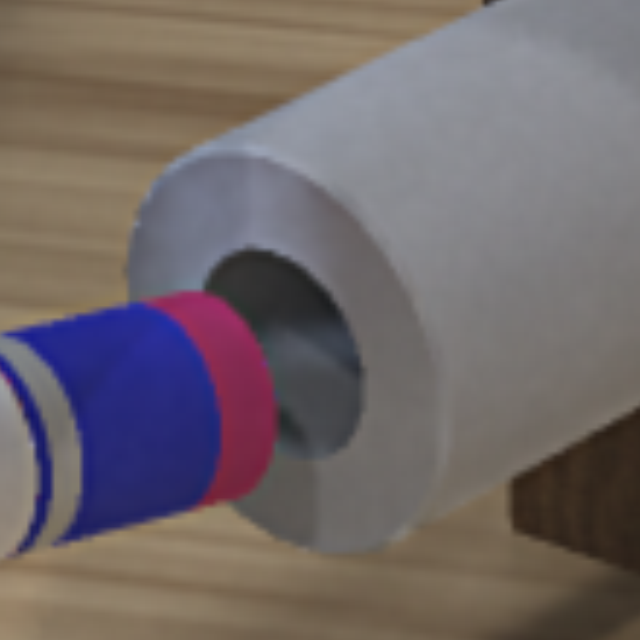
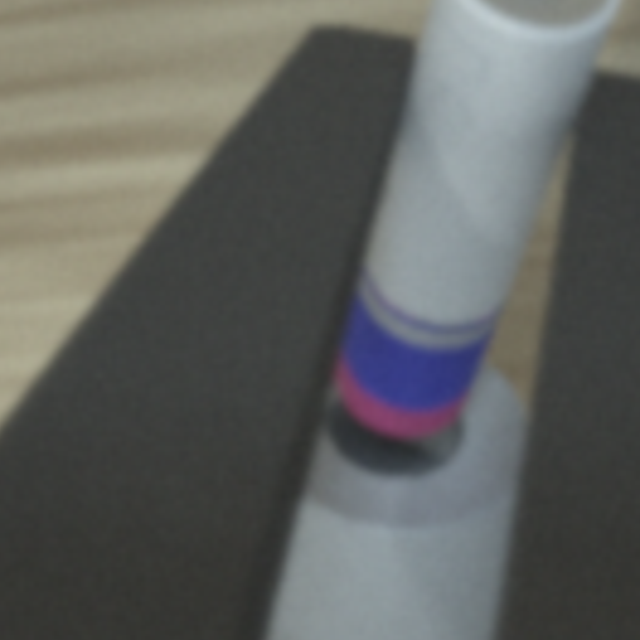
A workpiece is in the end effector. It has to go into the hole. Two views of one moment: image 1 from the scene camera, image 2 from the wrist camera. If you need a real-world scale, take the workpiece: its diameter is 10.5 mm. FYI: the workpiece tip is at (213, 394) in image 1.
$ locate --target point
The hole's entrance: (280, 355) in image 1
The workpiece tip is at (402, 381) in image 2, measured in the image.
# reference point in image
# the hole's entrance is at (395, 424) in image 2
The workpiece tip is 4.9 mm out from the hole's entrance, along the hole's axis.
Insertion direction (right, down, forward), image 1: [0.65, -0.45, 0.62]
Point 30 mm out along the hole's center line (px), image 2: (430, 130)
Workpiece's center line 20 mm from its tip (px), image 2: (452, 223)
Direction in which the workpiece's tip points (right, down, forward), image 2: [-0.23, 0.65, 0.72]
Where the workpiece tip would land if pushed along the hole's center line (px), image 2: (397, 422)
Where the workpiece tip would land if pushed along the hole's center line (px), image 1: (279, 359)

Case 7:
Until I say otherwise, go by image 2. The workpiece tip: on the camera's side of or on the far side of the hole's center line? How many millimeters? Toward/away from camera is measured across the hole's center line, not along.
0 mm

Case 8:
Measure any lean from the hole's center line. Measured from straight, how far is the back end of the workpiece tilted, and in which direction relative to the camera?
9°, toward the camera

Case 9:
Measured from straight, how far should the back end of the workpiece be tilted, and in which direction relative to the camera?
9°, away from the camera

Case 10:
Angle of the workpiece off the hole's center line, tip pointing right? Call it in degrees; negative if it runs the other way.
-6

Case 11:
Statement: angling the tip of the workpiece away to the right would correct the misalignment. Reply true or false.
true
